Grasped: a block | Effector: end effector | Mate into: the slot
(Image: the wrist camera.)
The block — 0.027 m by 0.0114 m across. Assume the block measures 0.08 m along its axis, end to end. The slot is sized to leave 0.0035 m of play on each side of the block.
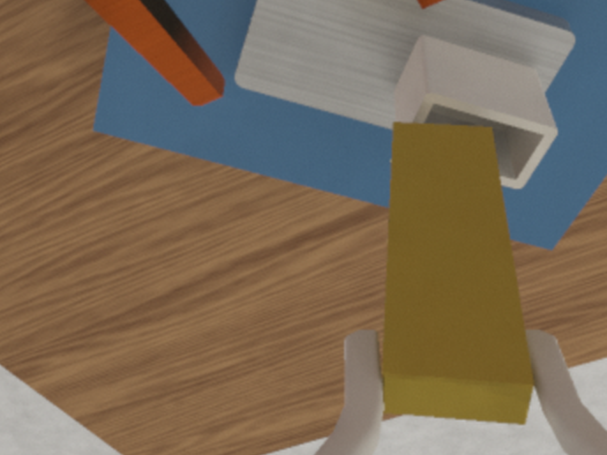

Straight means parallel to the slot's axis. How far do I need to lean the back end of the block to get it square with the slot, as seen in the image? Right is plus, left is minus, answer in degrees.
3°

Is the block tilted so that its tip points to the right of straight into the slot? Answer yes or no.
yes

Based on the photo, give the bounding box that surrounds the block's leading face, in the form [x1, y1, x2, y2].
[393, 122, 489, 157]

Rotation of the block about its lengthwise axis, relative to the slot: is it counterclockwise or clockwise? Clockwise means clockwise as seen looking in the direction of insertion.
Counterclockwise

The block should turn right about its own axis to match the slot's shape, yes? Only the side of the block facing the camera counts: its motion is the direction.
Yes

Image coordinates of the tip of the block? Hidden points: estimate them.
[440, 140]

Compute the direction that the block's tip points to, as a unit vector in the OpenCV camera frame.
[0.09, -0.50, 0.86]

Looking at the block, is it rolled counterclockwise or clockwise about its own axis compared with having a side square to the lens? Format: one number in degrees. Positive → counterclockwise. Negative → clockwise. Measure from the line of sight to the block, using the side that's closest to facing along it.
-7

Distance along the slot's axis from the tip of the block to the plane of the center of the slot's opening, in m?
0.004 m

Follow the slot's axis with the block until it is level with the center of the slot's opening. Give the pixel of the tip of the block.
[439, 129]

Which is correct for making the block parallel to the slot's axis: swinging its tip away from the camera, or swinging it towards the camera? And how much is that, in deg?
4 degrees towards

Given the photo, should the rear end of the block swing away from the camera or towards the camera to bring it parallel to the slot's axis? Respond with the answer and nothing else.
Away

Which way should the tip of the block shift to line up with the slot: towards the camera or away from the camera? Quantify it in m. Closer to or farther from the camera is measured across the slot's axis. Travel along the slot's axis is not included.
0.007 m away

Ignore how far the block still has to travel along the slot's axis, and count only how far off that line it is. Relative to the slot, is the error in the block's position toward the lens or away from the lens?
Toward the lens

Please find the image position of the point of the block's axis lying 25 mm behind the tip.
[443, 199]

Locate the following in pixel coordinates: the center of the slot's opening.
[476, 143]

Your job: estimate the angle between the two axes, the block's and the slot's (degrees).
5
